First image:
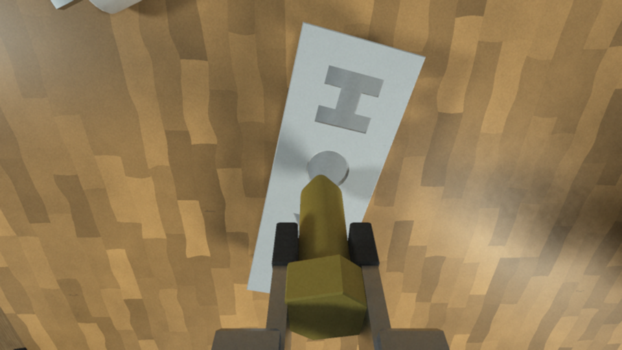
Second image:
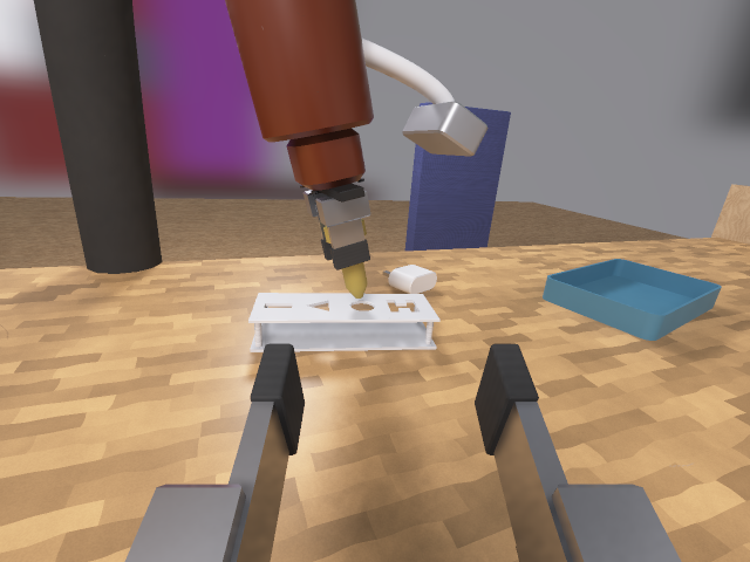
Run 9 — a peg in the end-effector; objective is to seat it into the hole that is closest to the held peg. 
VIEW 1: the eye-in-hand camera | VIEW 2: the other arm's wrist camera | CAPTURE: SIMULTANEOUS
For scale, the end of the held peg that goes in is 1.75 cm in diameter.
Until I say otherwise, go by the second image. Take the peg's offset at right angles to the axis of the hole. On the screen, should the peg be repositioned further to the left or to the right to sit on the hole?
It should be repositioned further to the right.
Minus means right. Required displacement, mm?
-3.2 mm
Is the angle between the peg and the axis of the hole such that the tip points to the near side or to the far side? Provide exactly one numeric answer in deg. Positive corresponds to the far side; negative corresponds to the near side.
4
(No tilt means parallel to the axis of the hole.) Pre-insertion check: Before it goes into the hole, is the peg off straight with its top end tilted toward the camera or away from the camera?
Its top end is tilted 4° toward the camera.
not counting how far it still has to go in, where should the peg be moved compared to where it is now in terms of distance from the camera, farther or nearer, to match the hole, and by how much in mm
nearer, 2.6 mm
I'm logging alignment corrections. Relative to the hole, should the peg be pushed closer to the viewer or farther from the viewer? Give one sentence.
It should be pushed closer to the viewer.
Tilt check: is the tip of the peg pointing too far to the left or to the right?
right
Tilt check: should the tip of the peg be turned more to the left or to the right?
left
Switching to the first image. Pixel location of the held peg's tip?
[320, 180]
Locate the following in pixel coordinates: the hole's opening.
[327, 170]
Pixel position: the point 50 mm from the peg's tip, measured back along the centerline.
[324, 283]
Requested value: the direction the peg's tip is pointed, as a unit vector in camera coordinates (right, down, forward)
[0.00, -0.63, 0.77]
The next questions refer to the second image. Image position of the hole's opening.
[362, 305]
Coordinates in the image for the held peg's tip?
[359, 296]
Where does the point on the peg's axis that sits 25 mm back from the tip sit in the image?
[353, 268]
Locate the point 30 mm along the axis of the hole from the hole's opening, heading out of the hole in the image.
[364, 270]
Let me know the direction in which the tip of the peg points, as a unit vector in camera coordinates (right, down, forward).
[0.17, 0.90, 0.41]
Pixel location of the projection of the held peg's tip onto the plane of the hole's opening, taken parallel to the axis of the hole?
[358, 304]
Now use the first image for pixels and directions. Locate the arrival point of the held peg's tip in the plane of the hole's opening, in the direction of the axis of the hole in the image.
[319, 174]
